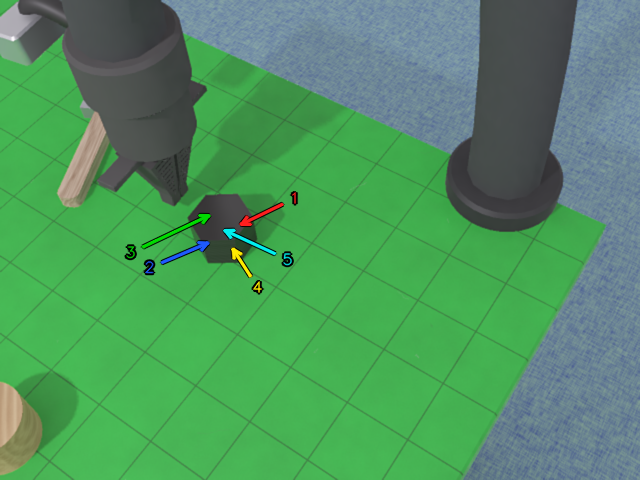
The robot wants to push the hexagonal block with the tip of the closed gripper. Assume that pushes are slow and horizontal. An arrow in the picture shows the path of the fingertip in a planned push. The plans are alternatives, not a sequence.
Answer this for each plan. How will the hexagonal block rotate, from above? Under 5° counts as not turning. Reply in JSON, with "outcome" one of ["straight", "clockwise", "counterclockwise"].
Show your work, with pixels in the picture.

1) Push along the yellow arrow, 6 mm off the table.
Center of mass: (222, 228)
Path: (250, 276) to (233, 249)
The line of the push goes through the center of mass.
That leaves almost no lever to turn it.
Answer: {"outcome": "straight"}

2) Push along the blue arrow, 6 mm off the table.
Center of mass: (222, 228)
Path: (162, 262) to (207, 243)
The line of the push goes through the center of mass.
That leaves almost no lever to turn it.
Answer: {"outcome": "straight"}
